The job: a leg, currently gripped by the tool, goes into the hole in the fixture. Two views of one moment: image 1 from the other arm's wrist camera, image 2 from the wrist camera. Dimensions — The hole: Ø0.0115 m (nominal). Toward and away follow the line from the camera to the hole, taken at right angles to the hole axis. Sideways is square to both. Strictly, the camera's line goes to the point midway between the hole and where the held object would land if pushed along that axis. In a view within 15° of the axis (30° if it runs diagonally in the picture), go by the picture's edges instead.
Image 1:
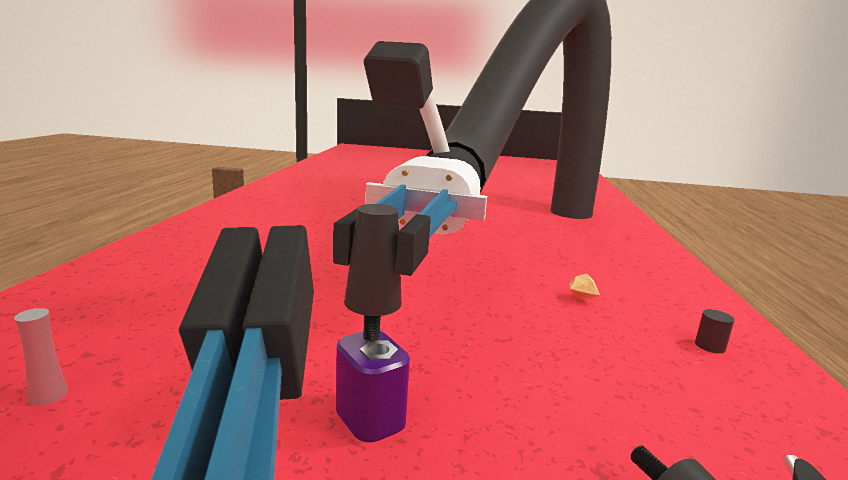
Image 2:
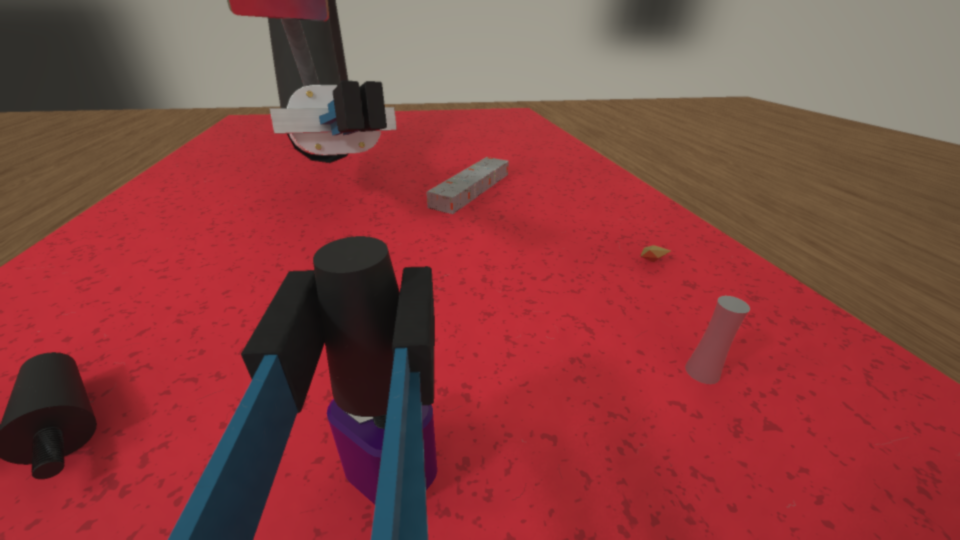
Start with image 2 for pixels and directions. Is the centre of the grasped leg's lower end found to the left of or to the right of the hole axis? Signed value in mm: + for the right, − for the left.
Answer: 5.4
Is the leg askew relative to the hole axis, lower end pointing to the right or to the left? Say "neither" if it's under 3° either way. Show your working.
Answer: Lower end at (385, 418)
50 mm back along its center line: (366, 325)
If it were straight, that would be at (369, 325)
The difference has a component of 2.7 px to the left
At about 3.09 px/mm, that's 2.7 / 3.09 = 0.9 mm
Its tail end leans asin(0.9 / 50) = 1° that way, so its lower end points to the right
Answer: neither
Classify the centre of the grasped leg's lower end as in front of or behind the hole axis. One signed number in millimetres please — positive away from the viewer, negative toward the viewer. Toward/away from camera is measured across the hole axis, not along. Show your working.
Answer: Image 2: lower end at (385, 418), hole at (368, 401)
Image 1: lower end at (371, 337), hole at (379, 349)
Let g be the gap along the axis, d the offset away from image 2's camera, and s the offset to the right in image 2
s ≈ 5.4 mm
In image 2 it looks -8.7 mm out along the axis: 0.65 g + 0.76 d - 0.02 s = -8.7
In image 1 it looks 6.3 mm out along the axis: 0.85 g - 0.53 d + 0.02 s = 6.3
Solving: g = 0.2 mm, d = -11.4 mm
Answer: -11.4
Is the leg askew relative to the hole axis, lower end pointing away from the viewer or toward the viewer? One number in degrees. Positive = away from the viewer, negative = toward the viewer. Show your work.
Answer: If it were straight, the leg would be seen about 38° from end-on
It's seen about 38° from end-on
Its tail end leans 38 - 38 = 0°
Answer: 0
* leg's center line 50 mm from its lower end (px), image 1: (375, 258)
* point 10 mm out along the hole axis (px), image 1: (379, 333)
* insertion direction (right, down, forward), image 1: [-0.05, 0.95, 0.30]
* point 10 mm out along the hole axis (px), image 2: (365, 385)
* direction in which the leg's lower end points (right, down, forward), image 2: [0.00, 0.84, 0.54]
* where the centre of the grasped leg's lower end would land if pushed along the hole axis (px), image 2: (386, 419)
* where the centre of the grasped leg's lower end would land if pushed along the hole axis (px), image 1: (371, 338)
